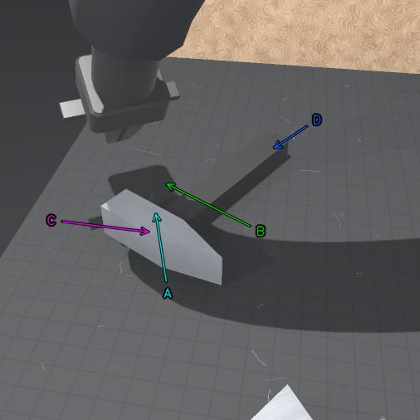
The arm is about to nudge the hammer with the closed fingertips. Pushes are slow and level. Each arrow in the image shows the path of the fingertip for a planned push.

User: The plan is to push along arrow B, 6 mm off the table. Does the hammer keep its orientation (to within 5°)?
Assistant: No.
